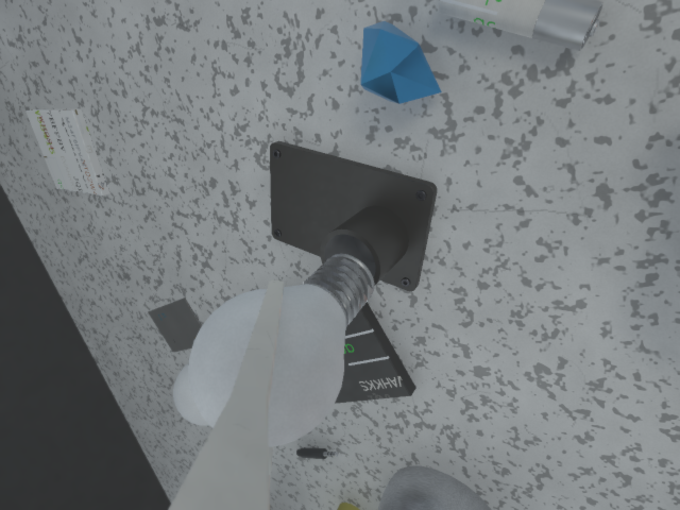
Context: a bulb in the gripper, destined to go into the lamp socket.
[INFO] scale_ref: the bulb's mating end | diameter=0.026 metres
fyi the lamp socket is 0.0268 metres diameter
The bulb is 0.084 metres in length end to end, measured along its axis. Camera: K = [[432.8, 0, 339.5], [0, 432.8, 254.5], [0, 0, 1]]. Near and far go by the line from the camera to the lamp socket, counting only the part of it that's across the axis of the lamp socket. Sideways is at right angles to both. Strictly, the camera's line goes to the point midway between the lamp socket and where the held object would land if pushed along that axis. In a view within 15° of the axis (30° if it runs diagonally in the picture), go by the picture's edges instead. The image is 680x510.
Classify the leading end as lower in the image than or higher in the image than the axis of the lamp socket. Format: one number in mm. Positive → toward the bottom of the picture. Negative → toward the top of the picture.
5.5

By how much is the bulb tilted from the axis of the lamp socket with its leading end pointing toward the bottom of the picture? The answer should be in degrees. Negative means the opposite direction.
-3

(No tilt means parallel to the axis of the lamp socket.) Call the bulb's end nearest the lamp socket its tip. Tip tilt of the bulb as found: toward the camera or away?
As found, the tip is tilted 3° toward the camera.

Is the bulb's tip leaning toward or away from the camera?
It's leaning toward the camera.

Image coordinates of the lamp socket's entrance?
[349, 261]

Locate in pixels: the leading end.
[350, 277]

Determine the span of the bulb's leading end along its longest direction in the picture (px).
53

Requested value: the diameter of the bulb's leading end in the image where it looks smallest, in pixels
36

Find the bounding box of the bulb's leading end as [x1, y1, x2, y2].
[327, 254, 373, 299]

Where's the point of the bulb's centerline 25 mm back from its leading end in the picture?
[319, 310]

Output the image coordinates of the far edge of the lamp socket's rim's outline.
[333, 275]

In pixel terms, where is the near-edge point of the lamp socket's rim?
[366, 246]

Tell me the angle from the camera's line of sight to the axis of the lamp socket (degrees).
42

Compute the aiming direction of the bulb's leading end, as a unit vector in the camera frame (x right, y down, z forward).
[0.51, -0.49, 0.70]

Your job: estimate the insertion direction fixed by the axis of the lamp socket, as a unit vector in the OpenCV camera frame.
[0.52, -0.42, 0.74]

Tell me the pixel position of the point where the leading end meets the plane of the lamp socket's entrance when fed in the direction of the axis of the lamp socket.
[356, 271]
